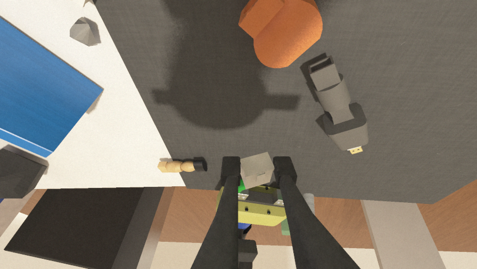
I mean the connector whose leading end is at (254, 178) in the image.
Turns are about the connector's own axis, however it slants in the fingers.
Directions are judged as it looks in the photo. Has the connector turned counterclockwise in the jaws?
Yes
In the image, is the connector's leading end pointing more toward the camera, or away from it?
Away
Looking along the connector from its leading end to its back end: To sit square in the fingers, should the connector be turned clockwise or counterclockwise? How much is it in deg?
Counterclockwise, 17.3°
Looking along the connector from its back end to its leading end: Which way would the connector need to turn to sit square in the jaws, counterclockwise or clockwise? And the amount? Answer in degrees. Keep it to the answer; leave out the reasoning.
Clockwise, 17.3°
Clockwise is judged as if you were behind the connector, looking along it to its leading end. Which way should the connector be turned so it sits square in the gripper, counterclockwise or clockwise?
Clockwise
